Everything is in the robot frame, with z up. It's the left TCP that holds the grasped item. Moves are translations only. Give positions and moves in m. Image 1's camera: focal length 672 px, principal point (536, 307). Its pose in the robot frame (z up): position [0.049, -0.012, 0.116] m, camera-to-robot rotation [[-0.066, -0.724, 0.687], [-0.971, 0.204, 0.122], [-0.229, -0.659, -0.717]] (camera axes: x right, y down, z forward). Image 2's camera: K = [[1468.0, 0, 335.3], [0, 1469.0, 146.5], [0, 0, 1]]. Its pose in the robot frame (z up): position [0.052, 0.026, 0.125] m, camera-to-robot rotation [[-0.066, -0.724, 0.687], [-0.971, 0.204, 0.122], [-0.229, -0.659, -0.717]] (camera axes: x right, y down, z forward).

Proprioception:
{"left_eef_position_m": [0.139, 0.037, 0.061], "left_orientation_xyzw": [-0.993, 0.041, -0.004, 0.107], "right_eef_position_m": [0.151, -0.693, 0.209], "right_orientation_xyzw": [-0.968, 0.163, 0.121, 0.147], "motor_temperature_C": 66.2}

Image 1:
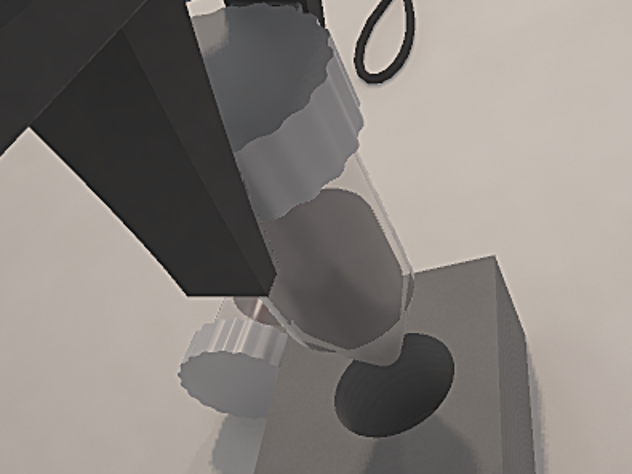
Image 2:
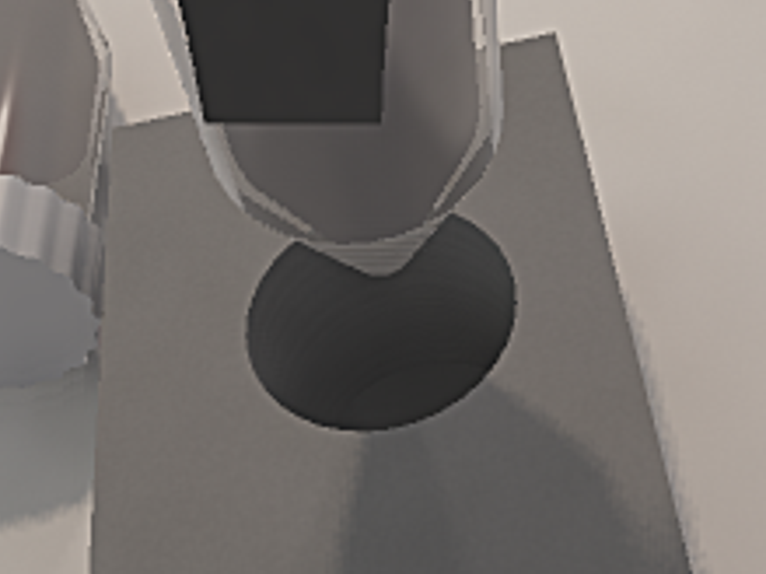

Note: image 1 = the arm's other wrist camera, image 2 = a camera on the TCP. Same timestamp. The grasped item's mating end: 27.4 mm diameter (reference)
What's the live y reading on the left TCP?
0.037 m
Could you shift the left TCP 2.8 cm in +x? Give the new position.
[0.167, 0.037, 0.061]
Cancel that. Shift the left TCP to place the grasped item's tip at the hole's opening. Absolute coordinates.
[0.139, 0.039, 0.050]
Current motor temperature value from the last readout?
66.2 C
